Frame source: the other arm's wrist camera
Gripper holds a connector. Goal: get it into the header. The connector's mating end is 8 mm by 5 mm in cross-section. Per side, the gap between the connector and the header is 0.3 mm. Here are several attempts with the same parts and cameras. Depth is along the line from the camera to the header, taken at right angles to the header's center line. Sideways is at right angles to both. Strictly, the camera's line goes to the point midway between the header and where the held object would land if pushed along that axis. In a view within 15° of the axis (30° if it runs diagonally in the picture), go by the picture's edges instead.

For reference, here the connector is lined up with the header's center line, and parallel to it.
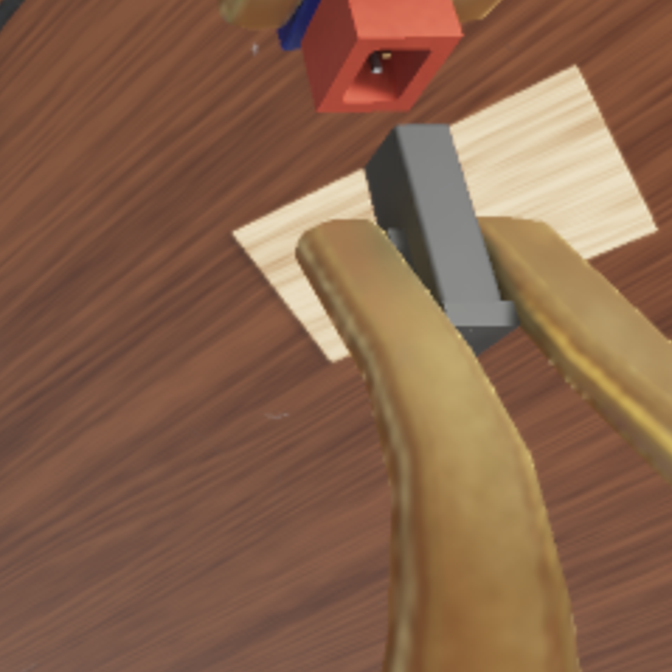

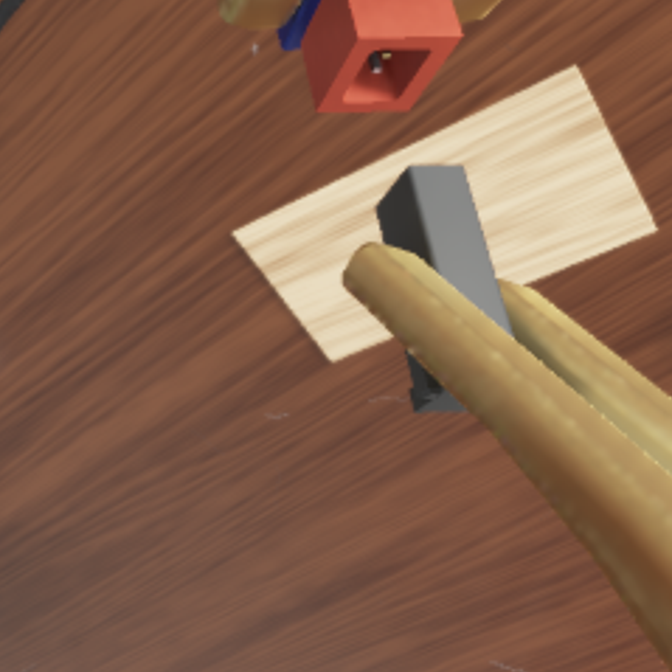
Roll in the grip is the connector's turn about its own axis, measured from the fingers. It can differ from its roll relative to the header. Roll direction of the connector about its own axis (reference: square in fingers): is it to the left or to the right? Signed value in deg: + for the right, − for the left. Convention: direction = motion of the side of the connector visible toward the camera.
-30

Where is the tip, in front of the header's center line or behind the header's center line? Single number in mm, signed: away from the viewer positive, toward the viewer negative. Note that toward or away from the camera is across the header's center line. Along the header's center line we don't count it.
0

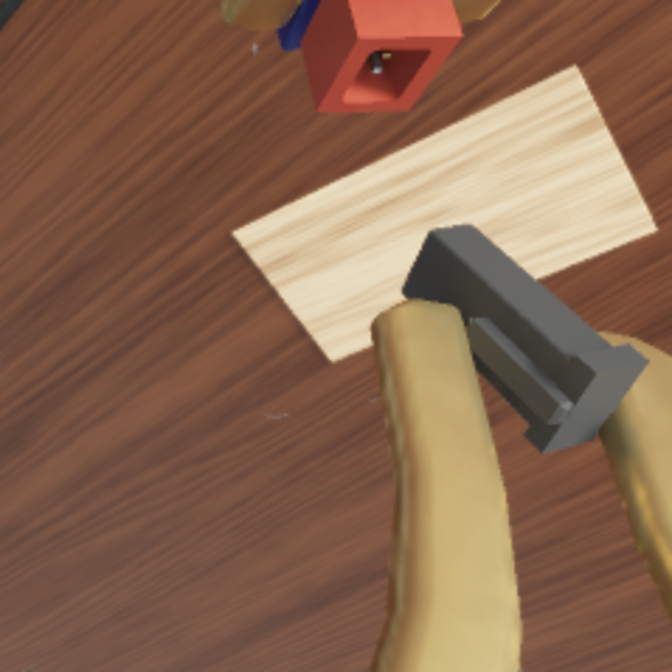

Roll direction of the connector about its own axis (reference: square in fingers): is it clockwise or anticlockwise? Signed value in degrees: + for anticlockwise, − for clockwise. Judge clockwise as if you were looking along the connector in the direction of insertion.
0

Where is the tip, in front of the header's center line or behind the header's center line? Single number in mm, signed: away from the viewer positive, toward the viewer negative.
9

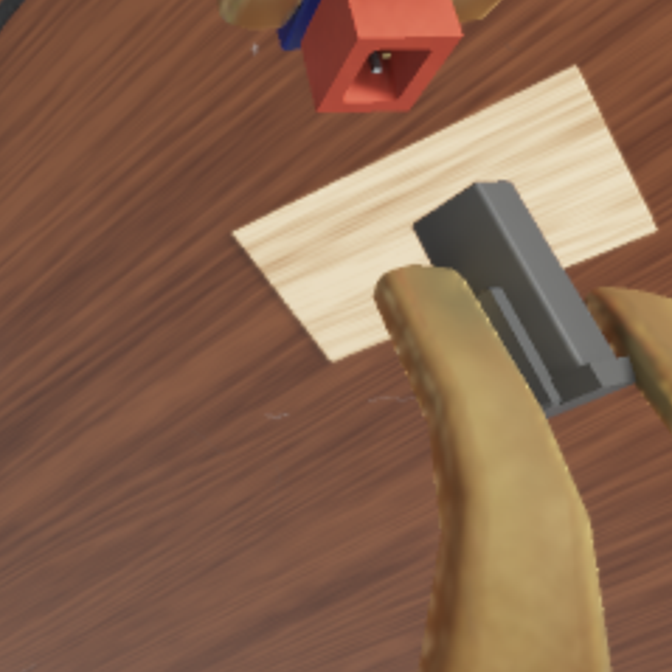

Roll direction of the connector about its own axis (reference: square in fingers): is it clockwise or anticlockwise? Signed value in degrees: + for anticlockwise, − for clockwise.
-23

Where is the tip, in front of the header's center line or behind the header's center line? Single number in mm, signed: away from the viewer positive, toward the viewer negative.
4

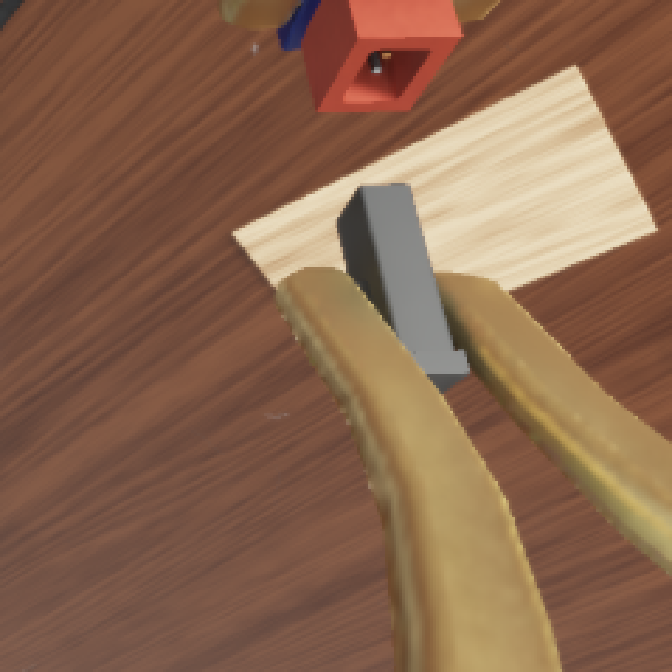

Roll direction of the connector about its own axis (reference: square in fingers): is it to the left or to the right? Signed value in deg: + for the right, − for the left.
-10

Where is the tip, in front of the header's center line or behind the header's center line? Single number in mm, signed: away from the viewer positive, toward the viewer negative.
8

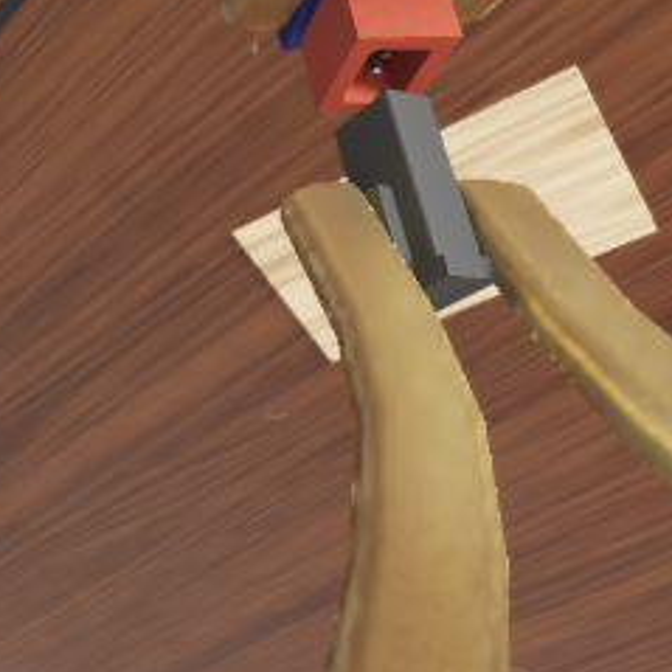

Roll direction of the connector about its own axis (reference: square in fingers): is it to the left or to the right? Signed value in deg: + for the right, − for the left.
18

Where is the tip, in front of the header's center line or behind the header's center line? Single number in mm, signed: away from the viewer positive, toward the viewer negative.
2

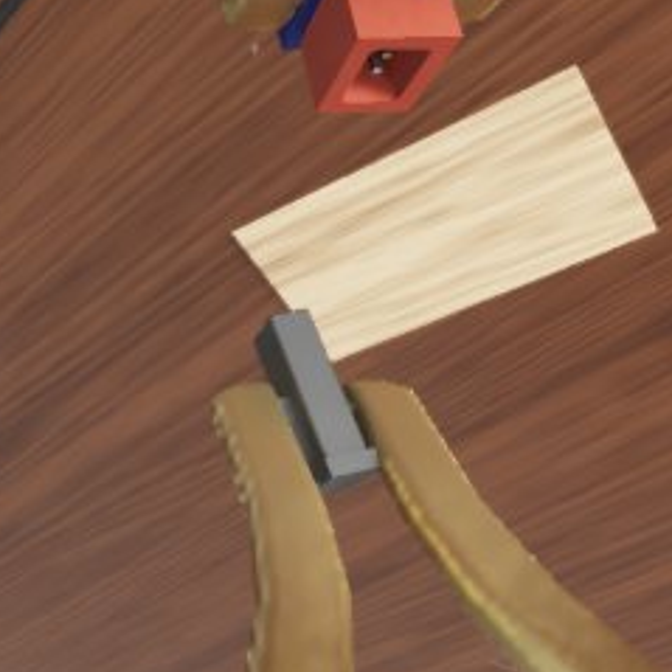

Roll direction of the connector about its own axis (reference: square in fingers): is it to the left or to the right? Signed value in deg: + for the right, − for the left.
0

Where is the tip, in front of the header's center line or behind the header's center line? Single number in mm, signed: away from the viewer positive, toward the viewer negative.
30

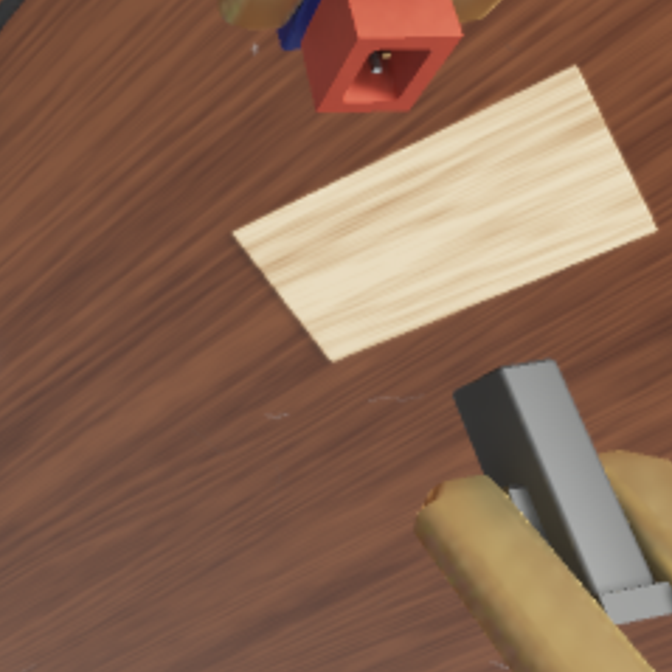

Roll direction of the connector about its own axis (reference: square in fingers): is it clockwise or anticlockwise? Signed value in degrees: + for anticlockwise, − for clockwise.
0

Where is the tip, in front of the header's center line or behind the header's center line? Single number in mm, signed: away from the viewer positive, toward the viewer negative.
4
